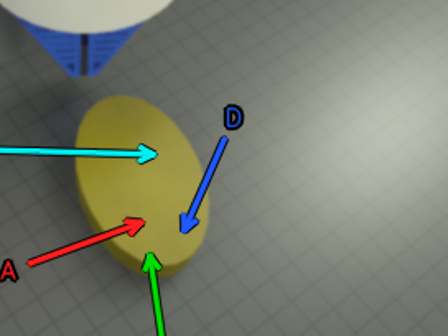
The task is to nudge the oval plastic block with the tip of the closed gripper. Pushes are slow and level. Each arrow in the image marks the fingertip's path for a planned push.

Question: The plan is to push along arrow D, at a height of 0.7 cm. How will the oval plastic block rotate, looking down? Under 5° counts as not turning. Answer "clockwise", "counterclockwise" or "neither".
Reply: clockwise

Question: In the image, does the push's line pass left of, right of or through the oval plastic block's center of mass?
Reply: Right of it

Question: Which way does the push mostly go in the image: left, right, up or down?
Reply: down

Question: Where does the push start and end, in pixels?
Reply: From (224, 139) to (184, 230)
